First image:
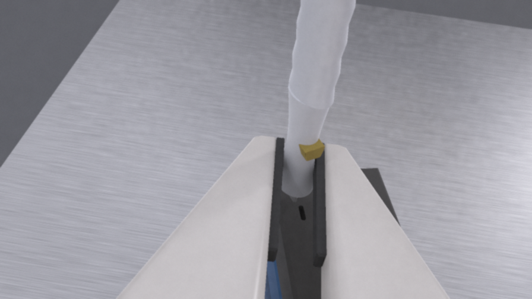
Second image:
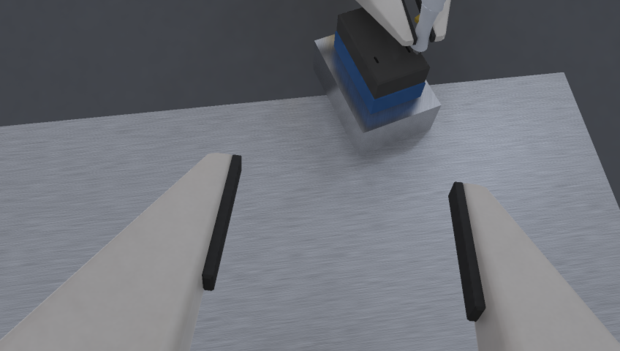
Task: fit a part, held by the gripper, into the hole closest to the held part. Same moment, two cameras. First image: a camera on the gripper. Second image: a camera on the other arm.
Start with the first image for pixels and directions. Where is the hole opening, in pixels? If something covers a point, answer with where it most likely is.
(302, 212)
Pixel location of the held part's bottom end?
(291, 197)
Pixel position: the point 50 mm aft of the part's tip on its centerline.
(322, 27)
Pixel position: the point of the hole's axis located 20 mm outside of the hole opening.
(314, 159)
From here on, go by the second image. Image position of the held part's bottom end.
(415, 52)
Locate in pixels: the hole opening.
(408, 49)
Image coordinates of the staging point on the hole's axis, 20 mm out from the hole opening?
(415, 23)
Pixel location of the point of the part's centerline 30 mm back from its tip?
(429, 12)
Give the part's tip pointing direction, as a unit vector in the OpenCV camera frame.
[-0.04, 0.43, 0.90]
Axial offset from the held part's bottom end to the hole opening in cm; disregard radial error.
0.10 cm
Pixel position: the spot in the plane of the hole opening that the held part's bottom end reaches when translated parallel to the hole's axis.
(415, 53)
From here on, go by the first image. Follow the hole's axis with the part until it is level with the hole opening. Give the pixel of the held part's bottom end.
(291, 200)
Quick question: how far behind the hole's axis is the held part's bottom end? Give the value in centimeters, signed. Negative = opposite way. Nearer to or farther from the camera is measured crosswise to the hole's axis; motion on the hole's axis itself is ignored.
0.31
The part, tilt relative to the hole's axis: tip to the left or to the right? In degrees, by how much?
Right, 1°
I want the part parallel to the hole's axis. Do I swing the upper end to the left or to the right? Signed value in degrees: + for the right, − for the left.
1
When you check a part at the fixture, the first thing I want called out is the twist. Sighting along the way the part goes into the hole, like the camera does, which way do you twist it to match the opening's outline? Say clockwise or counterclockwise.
clockwise
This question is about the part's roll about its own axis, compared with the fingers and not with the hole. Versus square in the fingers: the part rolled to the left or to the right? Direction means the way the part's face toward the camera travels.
Right
